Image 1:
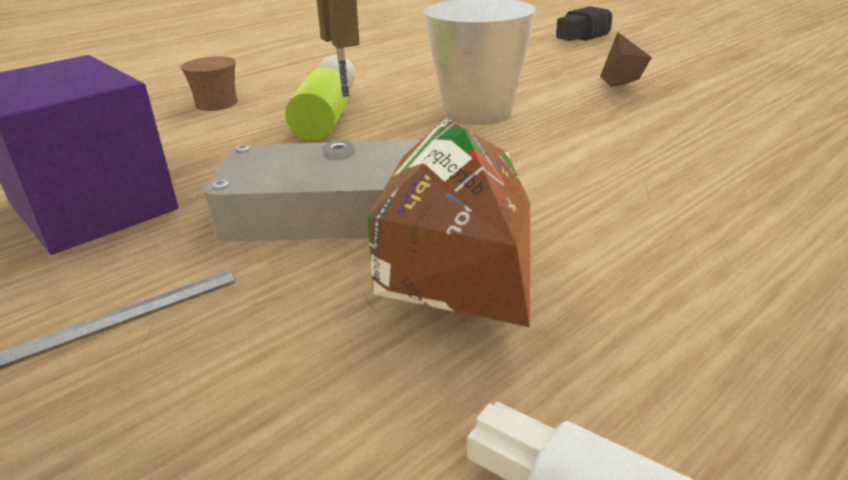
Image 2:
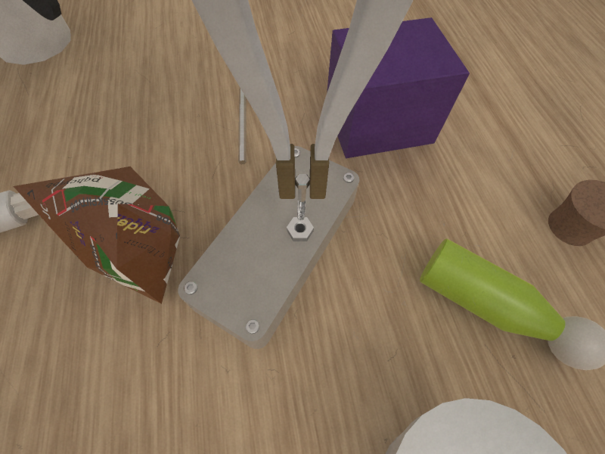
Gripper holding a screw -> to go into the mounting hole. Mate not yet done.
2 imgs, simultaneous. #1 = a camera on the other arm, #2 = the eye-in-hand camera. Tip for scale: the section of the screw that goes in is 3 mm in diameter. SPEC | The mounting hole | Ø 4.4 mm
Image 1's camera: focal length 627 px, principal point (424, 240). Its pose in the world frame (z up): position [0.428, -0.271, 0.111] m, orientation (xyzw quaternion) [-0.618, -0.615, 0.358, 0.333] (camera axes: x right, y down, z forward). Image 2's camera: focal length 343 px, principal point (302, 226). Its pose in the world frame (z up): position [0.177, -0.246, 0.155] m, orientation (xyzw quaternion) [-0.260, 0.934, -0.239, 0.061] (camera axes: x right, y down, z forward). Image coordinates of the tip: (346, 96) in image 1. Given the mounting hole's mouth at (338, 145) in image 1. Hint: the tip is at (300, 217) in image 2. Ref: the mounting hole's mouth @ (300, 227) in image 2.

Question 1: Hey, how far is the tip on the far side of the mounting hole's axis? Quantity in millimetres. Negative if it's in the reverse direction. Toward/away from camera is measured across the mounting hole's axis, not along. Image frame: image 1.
2
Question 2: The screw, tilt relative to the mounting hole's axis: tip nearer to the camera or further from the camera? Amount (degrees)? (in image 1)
nearer, 1 degree
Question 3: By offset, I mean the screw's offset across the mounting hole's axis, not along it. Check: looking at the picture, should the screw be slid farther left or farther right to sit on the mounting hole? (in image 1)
Farther left
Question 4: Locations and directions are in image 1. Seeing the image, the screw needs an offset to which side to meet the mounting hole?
The left
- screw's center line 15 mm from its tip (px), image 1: (341, 53)
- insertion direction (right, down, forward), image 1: [0.03, 0.85, 0.52]
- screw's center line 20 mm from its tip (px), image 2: (302, 187)
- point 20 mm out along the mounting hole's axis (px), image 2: (300, 203)
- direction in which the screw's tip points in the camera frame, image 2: [-0.03, 0.49, 0.87]
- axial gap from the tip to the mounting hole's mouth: 18 mm
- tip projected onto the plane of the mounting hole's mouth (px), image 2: (300, 237)
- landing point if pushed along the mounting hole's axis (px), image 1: (350, 142)
